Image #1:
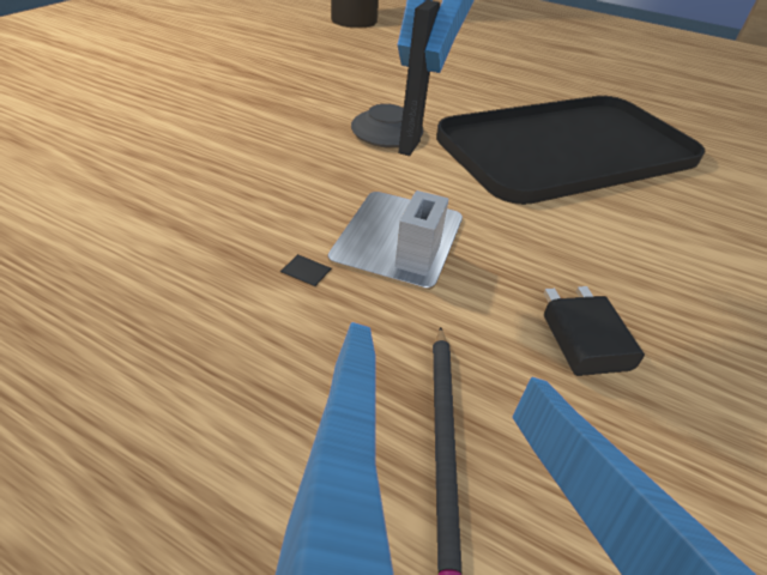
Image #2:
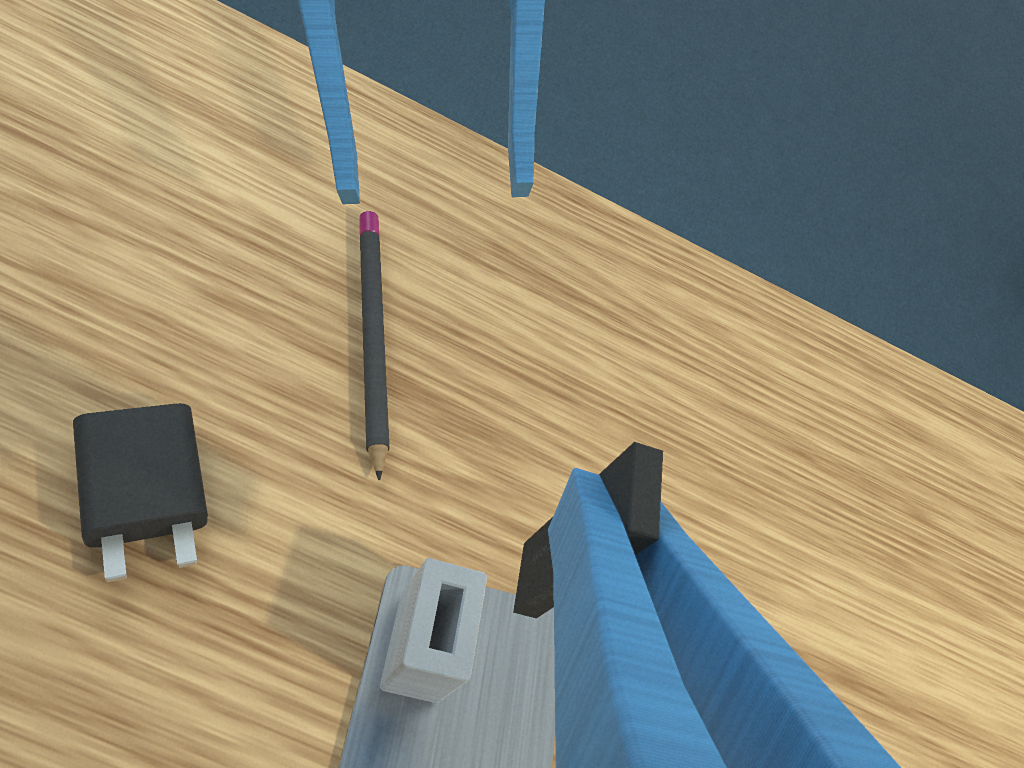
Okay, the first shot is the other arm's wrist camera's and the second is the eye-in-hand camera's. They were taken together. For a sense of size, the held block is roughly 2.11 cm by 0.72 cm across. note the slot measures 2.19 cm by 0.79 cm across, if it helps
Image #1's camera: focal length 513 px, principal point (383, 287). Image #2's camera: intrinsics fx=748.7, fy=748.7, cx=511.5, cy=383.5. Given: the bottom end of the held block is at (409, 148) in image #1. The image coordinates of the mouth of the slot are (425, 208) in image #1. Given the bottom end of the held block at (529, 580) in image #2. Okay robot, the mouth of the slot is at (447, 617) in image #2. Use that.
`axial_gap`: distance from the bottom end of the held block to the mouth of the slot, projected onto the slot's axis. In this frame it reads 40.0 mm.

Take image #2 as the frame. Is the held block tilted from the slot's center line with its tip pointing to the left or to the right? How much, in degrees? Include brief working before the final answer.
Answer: Tip at (529, 580)
50 mm back along its center line: (600, 525)
If it were straight, that would be at (601, 515)
The difference has a component of 2.0 px to the left
At about 3.82 px/mm, that's 2.0 / 3.82 = 0.5 mm
Its rear end leans asin(0.5 / 50) = 1° that way, so its tip points to the right
So: 1° right
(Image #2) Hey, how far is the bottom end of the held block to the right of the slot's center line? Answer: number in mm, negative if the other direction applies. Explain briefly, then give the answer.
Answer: Tip at (529, 580), slot at (447, 617)
Gap along the axis ≈ 40.0 mm
Pushed straight in, it lands at (488, 617)
Its miss has a component of 40.8 px to the right
Scale that way ≈ 2.89 px/mm
Offset = 40.8 / 2.89 = 14.1 mm
So: 14.1
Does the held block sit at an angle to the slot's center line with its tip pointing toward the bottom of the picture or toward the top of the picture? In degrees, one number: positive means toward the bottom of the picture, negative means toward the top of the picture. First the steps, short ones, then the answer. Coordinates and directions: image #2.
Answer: Tip at (529, 580)
50 mm back along its center line: (600, 525)
If it were straight, that would be at (601, 515)
The difference has a component of 10.0 px toward the bottom of the picture
At about 3.88 px/mm, that's 10.0 / 3.88 = 2.6 mm
Its rear end leans asin(2.6 / 50) = 3° that way, so its tip points toward the top of the picture
So: -3
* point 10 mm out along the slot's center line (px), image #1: (427, 195)
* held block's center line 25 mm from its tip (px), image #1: (414, 105)
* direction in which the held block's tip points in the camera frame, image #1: [-0.09, 0.76, 0.65]
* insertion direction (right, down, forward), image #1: [-0.07, 0.72, 0.69]
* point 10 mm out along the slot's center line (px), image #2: (455, 608)
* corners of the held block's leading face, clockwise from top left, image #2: (523, 543), (545, 549), (535, 618), (512, 612)
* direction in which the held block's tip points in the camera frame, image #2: [-0.32, 0.48, 0.82]
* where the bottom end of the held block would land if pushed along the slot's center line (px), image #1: (402, 205)
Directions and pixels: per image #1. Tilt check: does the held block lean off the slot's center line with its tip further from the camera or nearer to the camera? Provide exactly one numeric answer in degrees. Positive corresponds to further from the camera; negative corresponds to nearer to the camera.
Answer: -3
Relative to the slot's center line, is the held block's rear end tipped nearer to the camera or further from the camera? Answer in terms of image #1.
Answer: further
